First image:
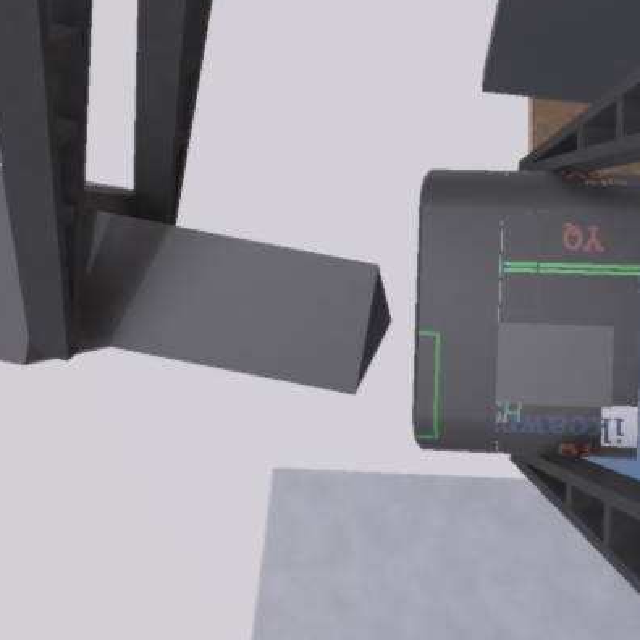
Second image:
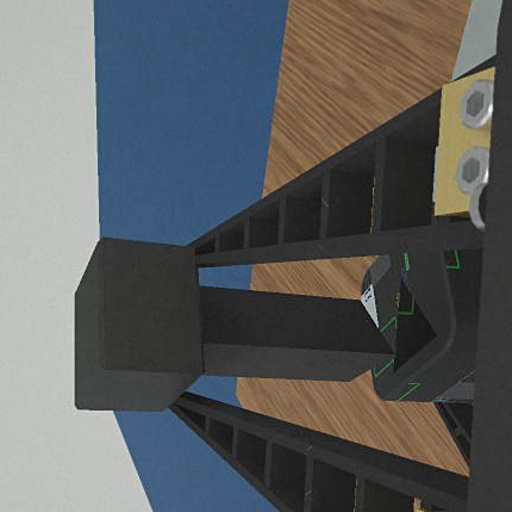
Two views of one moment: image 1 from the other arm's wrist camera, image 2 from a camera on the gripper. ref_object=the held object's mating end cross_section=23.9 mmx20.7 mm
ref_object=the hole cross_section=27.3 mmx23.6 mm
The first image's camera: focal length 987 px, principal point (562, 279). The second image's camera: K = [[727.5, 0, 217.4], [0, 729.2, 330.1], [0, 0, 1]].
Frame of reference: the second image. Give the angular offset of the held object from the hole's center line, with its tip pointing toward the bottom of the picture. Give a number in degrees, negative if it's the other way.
1
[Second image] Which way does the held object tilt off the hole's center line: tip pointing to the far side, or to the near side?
far side
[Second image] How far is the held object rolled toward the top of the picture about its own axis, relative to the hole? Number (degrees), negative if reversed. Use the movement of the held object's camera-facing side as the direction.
-2
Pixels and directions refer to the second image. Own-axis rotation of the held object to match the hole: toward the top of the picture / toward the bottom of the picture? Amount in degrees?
2° up
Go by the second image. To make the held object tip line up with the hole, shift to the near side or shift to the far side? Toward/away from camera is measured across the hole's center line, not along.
near side
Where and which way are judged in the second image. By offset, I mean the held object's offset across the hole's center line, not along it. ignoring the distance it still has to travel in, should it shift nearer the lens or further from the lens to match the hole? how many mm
nearer the lens, 5.4 mm
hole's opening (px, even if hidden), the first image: (431, 290)
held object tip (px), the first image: (375, 326)
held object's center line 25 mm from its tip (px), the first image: (245, 301)
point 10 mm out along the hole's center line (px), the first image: (379, 289)
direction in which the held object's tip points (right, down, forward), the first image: [0.98, 0.19, -0.04]
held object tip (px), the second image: (367, 345)
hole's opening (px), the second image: (409, 329)
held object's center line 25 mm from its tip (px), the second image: (286, 340)
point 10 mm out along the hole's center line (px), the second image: (375, 327)
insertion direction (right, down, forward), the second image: [0.98, 0.04, 0.19]
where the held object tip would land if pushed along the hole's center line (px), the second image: (399, 346)
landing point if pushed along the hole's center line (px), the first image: (427, 328)
